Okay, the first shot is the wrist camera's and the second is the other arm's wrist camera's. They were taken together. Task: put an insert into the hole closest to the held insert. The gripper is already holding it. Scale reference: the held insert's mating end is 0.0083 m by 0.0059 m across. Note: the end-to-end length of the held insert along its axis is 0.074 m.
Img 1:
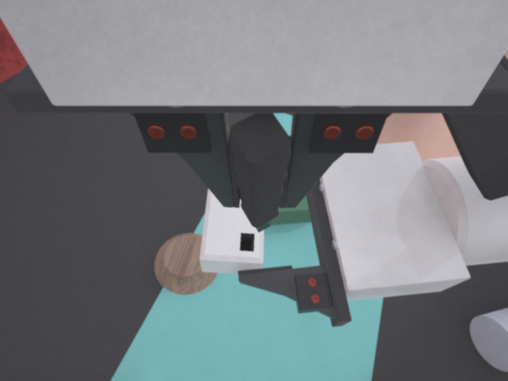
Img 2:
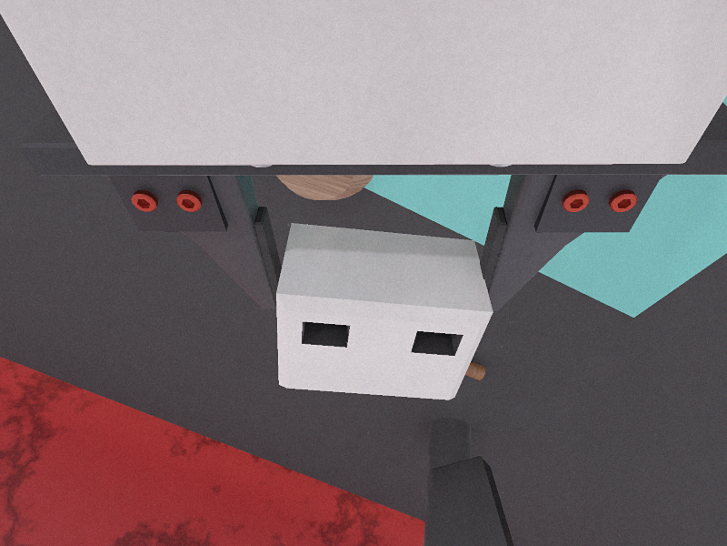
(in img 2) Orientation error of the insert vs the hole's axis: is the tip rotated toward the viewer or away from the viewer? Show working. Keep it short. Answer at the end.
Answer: If it were straight, the insert would be seen about 66° from end-on
It's seen about 74° from end-on
Its tail end leans 74 - 66 = 8° away from the viewer, so its tip points toward the viewer
Final answer: Toward
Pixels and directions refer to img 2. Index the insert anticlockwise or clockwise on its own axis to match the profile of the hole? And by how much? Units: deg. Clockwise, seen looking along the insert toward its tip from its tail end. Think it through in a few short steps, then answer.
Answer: Across its tip, its midline runs from (438, 472) to (484, 460)
Matched to the hole, that would run from (437, 468) to (483, 464)
So it's rolled about 32° anticlockwise
Final answer: 32° clockwise
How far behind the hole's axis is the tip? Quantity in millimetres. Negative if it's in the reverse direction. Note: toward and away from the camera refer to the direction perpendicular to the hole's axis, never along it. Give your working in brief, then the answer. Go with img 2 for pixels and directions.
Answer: Img 2: tip at (460, 466), hole at (436, 343)
Img 1: tip at (259, 221), hole at (247, 242)
Let g be the gap along the axis, d the offset away from img 2's camera, and s the offset to the right in img 2
s ≈ 1.4 mm
In img 2 it looks 19.9 mm out along the axis: 0.79 g + 0.61 d - 0.01 s = 19.9
In img 1 it looks 3.5 mm across the axis (right is positive): -0.9 d + 0.43 s = 3.5
Solving: g = 27.7 mm, d = -3.2 mm
Final answer: -3.2
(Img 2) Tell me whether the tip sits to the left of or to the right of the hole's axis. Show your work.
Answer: Tip at (460, 466), hole at (436, 343)
Gap along the axis ≈ 27.7 mm
Pushed straight in, it lands at (441, 333)
Its miss has a component of 6.6 px to the right
Scale that way ≈ 4.84 px/mm
Offset = 6.6 / 4.84 = 1.4 mm
Final answer: Right
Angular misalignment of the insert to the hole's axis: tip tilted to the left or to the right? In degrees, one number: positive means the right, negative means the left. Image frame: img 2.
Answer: -7
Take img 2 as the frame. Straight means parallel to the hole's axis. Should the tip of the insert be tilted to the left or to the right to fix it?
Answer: The tip should be tilted to the right.
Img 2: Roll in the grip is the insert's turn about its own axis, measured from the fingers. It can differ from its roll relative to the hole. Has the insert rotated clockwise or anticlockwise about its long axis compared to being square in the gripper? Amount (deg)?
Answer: 30° anticlockwise
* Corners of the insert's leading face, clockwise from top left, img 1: (249, 217), (260, 211), (269, 226), (258, 232)
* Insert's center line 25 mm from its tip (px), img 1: (259, 204)
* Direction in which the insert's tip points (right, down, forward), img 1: [0.01, 0.35, 0.94]
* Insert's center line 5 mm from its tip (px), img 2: (469, 499)
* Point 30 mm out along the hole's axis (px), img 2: (455, 489)
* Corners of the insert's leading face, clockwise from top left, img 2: (432, 468), (480, 455), (488, 464), (443, 476)
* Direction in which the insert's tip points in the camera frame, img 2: [-0.13, -0.75, 0.65]
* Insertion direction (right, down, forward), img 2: [0.01, -0.68, 0.73]
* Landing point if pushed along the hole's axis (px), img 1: (254, 243)
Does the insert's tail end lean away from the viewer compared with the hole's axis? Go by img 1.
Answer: No
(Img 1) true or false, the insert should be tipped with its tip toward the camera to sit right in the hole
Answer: true
